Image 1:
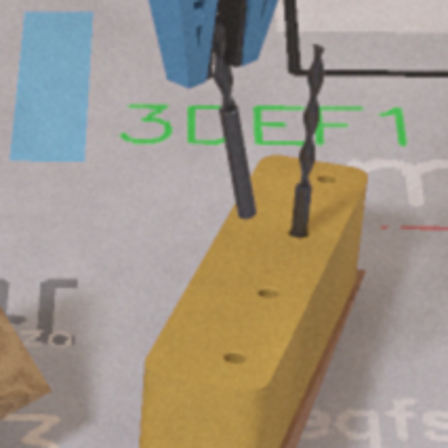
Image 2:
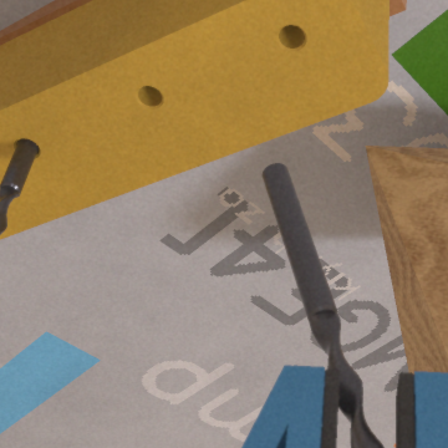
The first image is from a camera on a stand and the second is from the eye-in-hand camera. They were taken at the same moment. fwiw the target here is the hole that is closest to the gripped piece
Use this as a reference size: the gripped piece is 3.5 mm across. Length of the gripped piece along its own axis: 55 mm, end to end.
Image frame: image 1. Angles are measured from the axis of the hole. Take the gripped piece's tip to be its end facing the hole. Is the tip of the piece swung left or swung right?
It's swung right.
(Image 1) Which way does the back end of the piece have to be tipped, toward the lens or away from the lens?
Away from the lens
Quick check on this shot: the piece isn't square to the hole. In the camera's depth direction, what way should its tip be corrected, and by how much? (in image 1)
Toward the camera, 14°
